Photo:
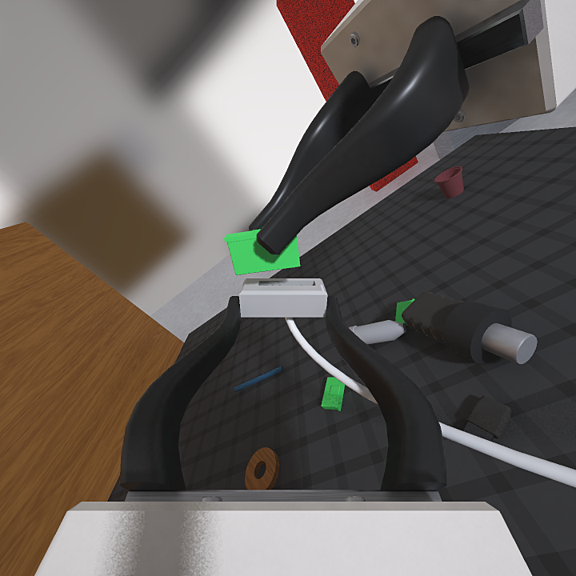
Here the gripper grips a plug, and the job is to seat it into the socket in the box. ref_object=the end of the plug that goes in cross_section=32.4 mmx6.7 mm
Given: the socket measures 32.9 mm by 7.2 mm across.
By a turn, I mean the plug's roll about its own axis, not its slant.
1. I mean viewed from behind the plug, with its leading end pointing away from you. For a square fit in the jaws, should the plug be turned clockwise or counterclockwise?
Counterclockwise

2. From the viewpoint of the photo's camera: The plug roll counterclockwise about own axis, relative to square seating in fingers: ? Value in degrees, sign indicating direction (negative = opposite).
-17

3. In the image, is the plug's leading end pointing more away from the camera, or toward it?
Away

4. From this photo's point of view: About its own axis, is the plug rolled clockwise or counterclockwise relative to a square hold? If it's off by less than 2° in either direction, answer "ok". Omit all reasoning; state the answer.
Clockwise

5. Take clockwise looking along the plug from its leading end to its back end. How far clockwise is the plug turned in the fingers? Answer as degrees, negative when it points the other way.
-17
